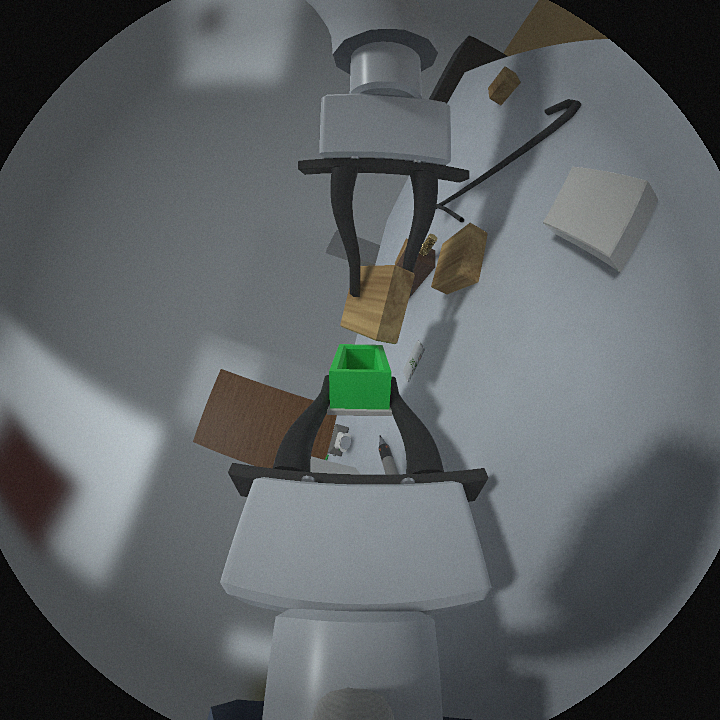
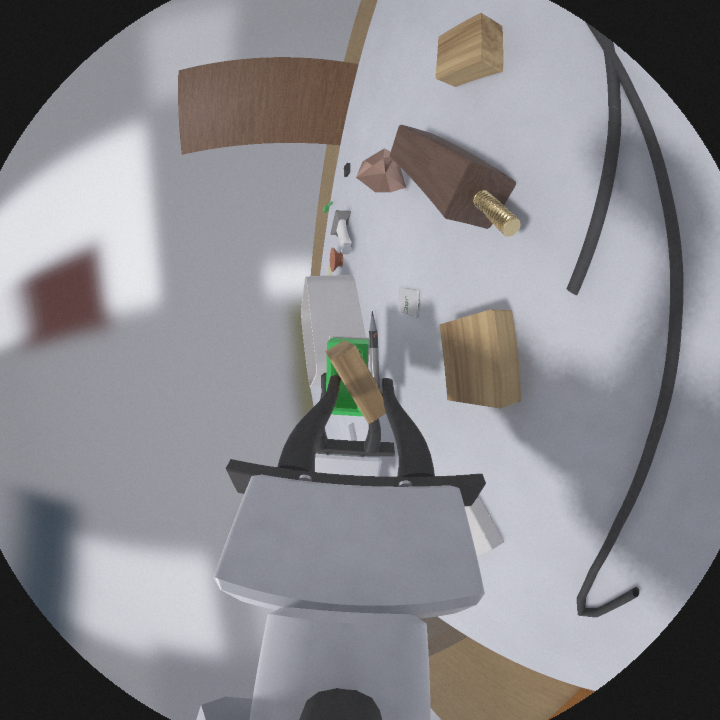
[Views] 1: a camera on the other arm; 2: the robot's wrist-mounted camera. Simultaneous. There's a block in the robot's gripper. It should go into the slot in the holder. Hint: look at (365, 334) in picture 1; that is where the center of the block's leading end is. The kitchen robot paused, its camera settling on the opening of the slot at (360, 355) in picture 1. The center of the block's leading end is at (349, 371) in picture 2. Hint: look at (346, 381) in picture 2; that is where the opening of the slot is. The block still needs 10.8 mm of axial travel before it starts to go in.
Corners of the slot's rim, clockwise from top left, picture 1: (346, 345), (375, 346), (379, 368), (341, 367)
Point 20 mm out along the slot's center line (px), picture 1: (361, 322)
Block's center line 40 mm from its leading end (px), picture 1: (381, 274)
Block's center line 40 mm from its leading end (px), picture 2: (361, 385)
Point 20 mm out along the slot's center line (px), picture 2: (344, 390)
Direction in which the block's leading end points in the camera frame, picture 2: [-0.20, -0.15, 0.97]
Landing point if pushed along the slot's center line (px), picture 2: (350, 367)
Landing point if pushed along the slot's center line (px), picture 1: (365, 351)

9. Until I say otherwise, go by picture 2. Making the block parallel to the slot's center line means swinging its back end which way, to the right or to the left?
Left

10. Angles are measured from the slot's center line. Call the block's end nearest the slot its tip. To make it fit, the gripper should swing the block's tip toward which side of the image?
Right

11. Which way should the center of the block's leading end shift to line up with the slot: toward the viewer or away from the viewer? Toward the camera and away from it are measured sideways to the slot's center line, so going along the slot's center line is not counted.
Away

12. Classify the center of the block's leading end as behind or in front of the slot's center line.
In front

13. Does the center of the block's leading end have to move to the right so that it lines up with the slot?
No

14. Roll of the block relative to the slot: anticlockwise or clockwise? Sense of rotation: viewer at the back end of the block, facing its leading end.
Anticlockwise

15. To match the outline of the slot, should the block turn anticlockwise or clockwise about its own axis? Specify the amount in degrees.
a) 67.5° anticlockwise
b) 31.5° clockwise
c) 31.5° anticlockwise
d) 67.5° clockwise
b

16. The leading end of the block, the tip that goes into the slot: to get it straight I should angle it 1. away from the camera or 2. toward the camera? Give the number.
2

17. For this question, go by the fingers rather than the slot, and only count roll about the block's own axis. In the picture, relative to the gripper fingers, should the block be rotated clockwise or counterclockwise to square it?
It should be rotated clockwise.

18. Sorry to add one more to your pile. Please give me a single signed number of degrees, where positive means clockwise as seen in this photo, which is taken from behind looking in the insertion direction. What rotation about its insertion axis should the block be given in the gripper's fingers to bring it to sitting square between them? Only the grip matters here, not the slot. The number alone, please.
32.1

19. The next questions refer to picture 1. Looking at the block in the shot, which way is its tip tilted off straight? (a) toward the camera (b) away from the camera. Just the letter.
a

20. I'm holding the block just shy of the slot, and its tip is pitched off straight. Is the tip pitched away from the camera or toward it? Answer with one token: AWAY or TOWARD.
TOWARD
